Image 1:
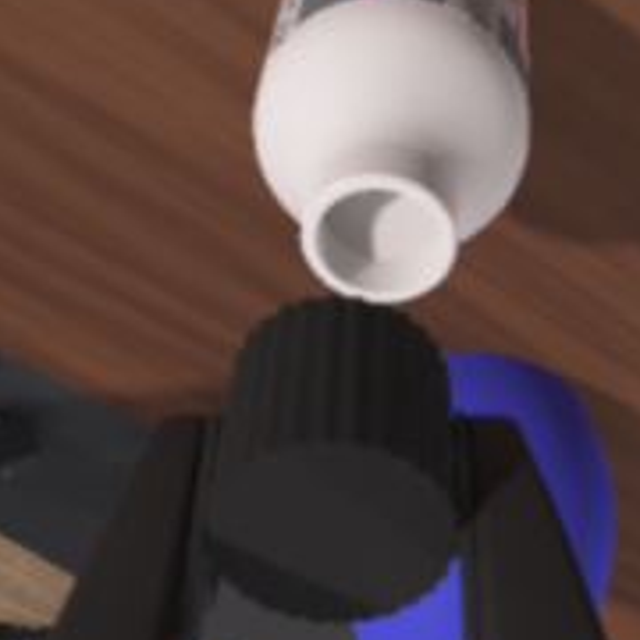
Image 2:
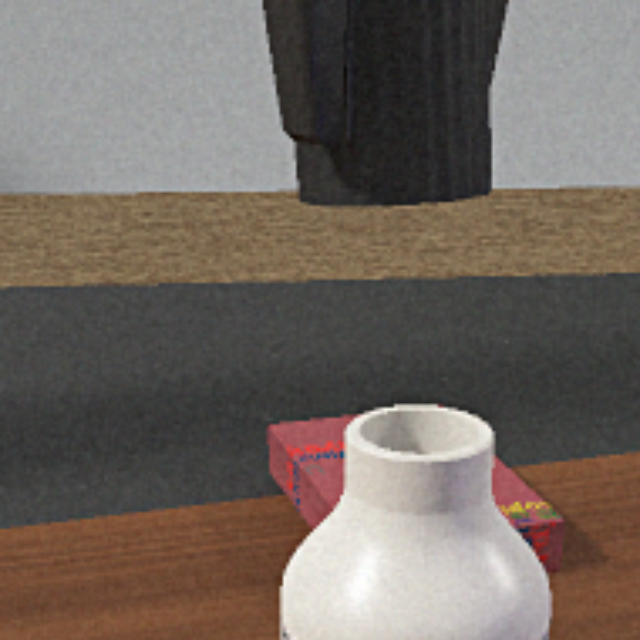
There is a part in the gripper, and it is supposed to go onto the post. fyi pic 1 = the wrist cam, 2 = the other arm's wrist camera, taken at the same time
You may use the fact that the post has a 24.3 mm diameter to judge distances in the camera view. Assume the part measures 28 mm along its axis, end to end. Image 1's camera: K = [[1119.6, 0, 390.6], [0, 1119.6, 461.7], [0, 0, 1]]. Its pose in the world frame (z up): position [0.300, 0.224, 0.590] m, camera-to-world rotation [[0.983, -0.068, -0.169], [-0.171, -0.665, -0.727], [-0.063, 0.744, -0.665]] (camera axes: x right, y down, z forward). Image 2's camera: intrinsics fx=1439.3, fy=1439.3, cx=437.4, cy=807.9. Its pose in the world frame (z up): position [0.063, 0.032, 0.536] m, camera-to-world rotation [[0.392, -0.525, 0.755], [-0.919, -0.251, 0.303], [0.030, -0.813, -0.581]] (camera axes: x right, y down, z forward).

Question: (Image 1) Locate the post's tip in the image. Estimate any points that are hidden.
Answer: [378, 243]
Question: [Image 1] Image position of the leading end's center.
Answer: [341, 387]
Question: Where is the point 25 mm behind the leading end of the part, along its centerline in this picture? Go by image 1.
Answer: [333, 519]
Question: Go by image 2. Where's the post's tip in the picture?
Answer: [420, 430]
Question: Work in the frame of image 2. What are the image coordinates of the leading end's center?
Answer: [395, 196]
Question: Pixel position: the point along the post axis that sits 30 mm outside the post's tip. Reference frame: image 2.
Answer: [424, 239]
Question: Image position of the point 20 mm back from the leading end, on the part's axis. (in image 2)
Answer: [387, 43]
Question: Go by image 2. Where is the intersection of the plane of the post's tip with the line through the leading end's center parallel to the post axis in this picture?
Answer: [392, 429]
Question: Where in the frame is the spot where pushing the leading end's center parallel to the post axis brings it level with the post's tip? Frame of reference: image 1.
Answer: [363, 222]
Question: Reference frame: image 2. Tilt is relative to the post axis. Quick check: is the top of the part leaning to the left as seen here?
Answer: Yes.
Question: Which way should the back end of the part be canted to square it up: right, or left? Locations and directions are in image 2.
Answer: It should be canted right.
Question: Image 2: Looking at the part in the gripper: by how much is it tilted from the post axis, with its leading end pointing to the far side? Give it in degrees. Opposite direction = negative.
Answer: -7
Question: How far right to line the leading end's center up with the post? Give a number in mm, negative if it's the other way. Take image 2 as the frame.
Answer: +4
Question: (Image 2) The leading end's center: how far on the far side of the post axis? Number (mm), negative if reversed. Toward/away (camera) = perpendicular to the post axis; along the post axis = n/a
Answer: 0
